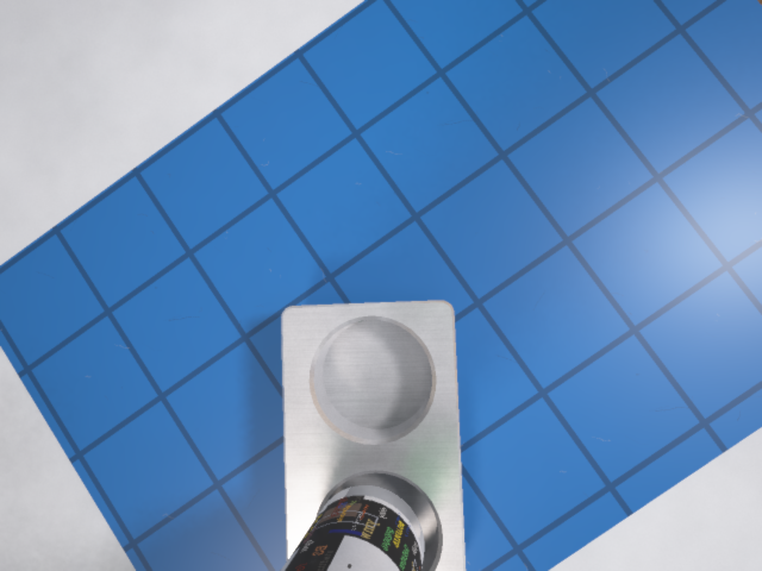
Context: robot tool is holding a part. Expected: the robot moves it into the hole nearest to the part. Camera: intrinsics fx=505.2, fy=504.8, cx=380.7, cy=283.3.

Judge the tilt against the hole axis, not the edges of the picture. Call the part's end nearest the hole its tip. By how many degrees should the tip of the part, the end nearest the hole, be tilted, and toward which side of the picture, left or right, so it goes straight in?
4° to the left
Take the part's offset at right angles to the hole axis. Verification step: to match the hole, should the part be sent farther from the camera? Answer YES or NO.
NO
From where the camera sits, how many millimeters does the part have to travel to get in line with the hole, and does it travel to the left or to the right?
3 mm, to the right
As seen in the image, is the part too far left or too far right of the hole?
Too far left
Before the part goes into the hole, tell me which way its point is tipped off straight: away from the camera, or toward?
Toward
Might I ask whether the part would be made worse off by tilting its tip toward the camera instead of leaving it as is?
Yes
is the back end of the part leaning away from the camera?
yes
